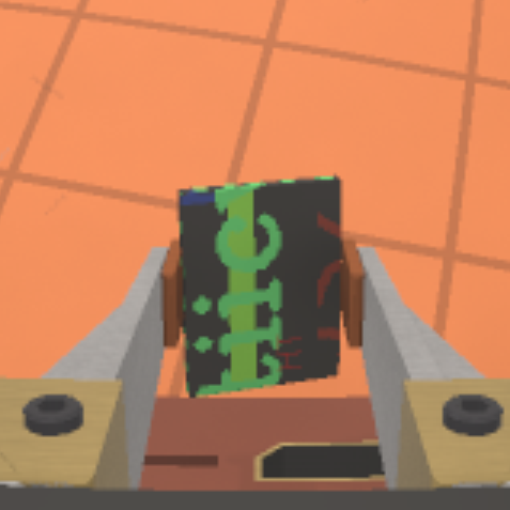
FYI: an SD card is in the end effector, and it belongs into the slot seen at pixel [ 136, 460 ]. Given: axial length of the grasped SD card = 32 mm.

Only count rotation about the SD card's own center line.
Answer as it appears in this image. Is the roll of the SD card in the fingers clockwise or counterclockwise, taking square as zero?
Counterclockwise
